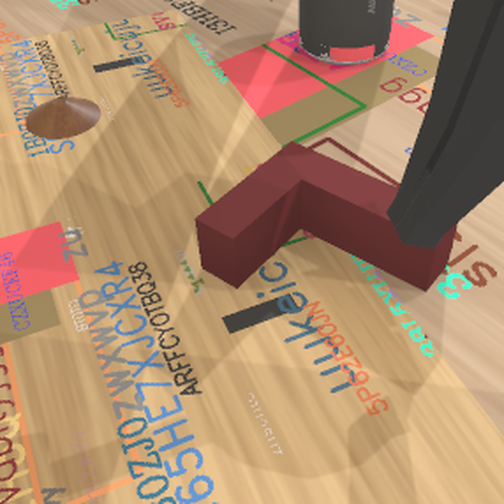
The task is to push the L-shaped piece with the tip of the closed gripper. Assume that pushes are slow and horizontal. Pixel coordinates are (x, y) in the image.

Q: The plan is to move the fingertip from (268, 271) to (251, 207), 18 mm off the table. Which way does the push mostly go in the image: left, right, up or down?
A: up

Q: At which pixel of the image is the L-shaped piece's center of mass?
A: (319, 216)

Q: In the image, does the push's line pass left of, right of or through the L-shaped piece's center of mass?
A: Left of it

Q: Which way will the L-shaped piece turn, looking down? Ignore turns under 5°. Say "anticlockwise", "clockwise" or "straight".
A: clockwise
